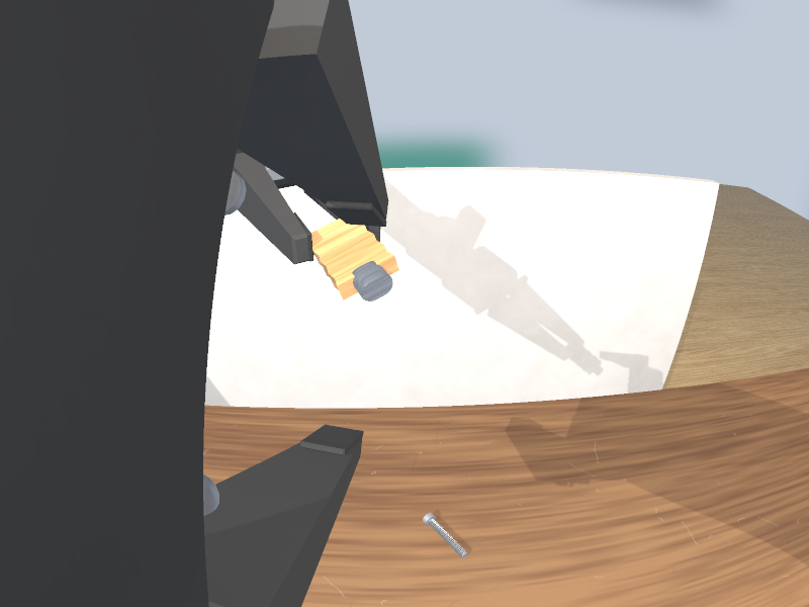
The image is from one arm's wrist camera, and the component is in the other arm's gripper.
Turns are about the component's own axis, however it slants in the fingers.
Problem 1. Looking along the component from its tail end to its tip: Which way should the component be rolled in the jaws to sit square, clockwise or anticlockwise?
anticlockwise
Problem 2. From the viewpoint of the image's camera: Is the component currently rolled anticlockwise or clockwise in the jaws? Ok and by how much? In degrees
anticlockwise, 17°
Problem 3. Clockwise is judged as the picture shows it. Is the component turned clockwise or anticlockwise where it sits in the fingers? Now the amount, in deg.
anticlockwise, 17°
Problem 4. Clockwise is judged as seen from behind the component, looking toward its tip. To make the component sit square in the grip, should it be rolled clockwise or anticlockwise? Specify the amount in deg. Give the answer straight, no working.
anticlockwise, 17°
